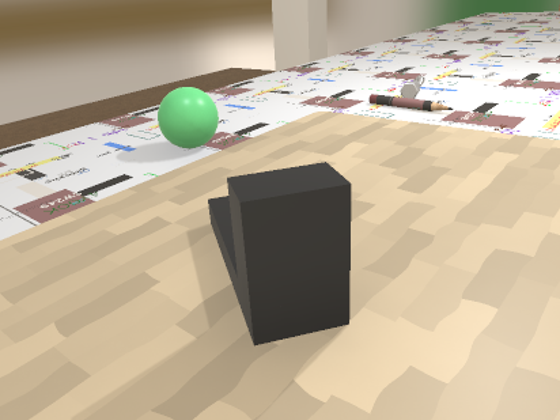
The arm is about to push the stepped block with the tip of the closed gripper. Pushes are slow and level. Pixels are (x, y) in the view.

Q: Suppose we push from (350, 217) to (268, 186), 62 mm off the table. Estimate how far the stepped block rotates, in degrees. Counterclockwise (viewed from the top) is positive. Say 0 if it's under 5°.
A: -10

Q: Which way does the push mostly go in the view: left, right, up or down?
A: left
